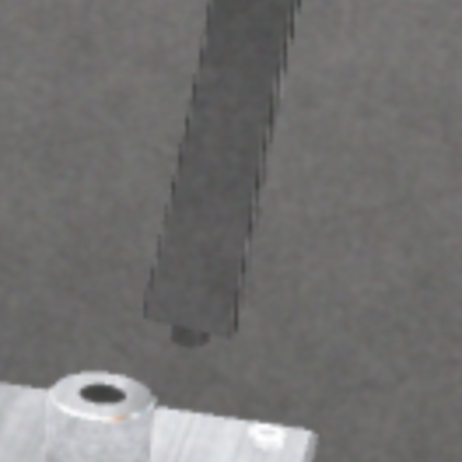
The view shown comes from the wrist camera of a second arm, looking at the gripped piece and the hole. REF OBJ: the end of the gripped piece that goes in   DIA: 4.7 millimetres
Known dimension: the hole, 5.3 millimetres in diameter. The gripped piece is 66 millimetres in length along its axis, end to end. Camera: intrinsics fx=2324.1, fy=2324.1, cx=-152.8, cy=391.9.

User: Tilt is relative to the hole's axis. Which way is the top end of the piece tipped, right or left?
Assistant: It's tipped right.
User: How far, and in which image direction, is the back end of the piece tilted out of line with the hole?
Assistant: 5° to the right
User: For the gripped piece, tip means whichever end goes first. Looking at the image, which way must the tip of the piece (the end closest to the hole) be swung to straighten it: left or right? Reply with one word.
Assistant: right
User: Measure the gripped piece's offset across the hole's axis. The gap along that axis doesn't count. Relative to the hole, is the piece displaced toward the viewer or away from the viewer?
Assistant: Away from the viewer
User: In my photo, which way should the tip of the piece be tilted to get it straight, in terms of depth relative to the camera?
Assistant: Toward the camera
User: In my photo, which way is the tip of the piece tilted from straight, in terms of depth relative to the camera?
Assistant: Away from the camera
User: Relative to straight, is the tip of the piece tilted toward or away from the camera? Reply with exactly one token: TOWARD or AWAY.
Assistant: AWAY
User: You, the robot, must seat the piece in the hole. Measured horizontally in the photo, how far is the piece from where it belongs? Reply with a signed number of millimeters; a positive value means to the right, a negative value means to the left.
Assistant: +9.1 mm
